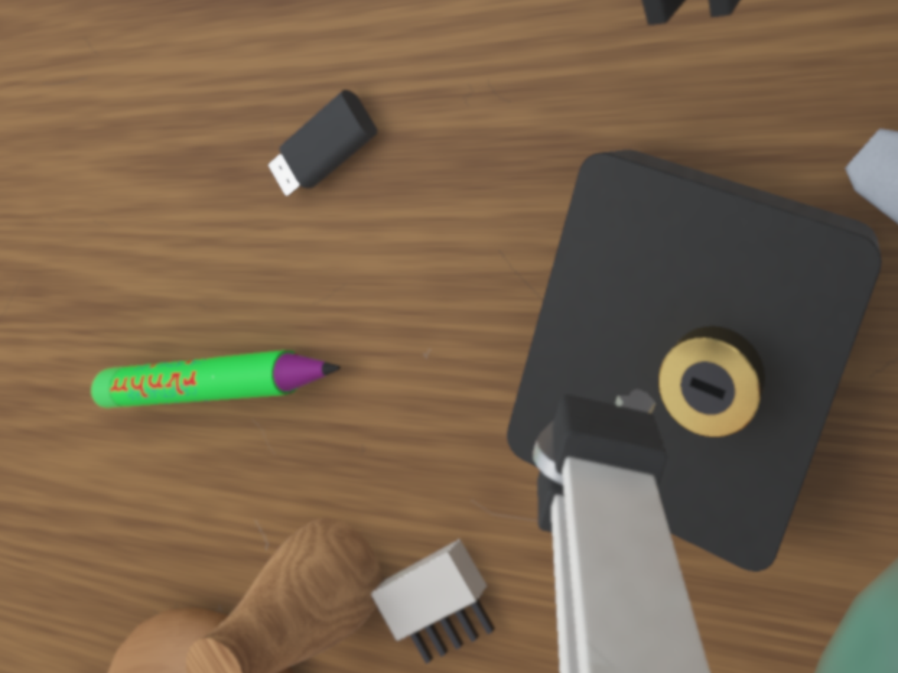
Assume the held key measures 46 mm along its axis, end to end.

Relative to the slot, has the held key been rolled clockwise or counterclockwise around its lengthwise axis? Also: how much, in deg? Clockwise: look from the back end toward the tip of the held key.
0°
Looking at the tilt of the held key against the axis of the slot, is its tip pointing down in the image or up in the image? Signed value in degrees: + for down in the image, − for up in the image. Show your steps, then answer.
Tip at (640, 394)
10 mm back along its center line: (629, 409)
If it were straight, that would be at (629, 409)
The difference has a component of 0.0 px down in the image
At about 4.27 px/mm, that's 0.0 / 4.27 = 0.0 mm
Its back end leans asin(0.0 / 10) = 0° that way
Answer: 0
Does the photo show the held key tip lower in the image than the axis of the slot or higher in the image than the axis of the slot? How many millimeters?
higher, 3.8 mm
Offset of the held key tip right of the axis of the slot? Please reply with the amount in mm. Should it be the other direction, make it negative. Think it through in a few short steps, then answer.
Tip at (640, 394), slot at (707, 388)
Gap along the axis ≈ 20.6 mm
Pushed straight in, it lands at (661, 368)
Its miss has a component of 46.5 px left
Scale that way ≈ 3.79 px/mm
Offset = 46.5 / 3.79 = 12.3 mm
Answer: -12.3
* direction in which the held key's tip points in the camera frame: [0.37, -0.07, 0.93]
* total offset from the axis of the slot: 12.9 mm
